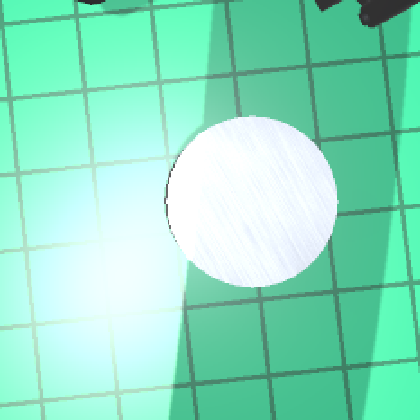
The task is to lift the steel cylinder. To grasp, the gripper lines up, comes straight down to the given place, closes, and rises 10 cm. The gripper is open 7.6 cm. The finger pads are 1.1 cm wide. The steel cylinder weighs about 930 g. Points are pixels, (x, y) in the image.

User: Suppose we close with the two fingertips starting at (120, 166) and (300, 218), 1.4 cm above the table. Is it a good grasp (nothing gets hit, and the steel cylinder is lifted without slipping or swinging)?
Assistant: No
